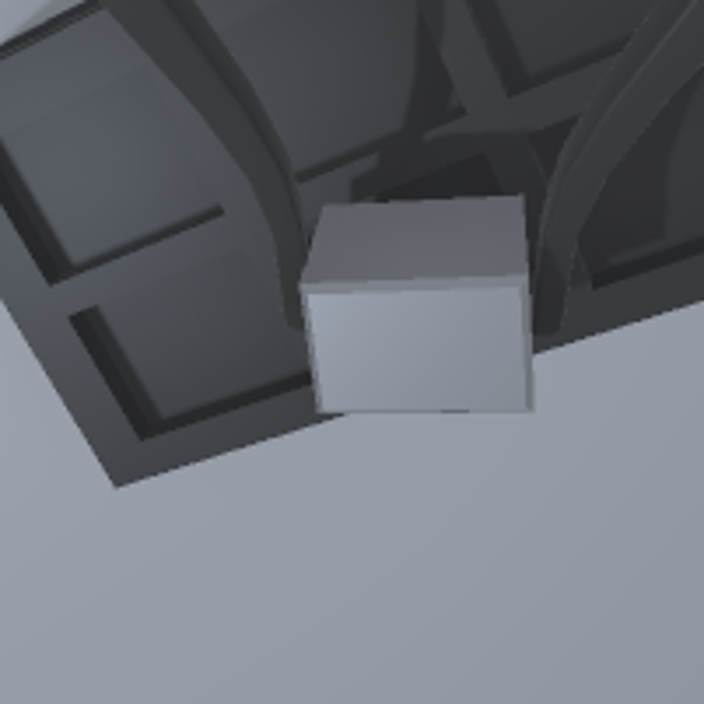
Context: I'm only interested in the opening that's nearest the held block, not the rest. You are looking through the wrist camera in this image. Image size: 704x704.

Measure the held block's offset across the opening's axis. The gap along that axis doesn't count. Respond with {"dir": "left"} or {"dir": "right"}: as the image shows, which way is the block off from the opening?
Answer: {"dir": "right"}
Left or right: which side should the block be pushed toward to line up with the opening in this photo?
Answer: left
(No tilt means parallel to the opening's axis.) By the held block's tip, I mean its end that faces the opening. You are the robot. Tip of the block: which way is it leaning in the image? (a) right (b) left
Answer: b
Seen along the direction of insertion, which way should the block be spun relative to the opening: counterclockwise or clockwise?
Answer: It should be spun counterclockwise.
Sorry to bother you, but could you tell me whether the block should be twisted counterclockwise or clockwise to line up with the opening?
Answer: Counterclockwise
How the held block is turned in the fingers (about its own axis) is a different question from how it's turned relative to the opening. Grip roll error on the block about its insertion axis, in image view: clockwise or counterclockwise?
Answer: counterclockwise
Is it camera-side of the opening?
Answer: Yes.
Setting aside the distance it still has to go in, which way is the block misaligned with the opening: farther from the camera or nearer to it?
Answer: Nearer
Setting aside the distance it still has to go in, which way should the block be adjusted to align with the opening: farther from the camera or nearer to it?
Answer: Farther
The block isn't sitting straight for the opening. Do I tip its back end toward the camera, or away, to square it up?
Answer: Toward
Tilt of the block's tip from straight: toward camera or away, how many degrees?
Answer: Toward, 2.7°
